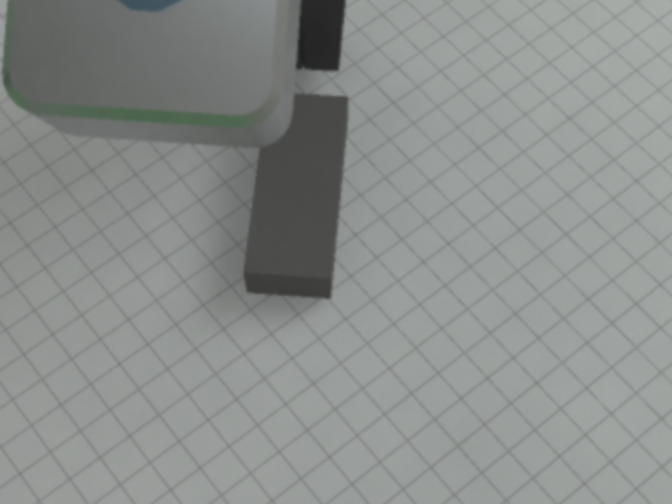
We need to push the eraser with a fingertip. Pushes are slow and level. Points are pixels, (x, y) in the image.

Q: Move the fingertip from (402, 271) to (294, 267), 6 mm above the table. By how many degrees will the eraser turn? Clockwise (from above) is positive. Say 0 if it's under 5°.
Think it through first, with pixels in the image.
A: In the image, it goes mostly left.
The center of mass is at (298, 192).
The push's line passes below the center of mass.
Pushing left, below the center of mass, turns it clockwise.
Answer: 33
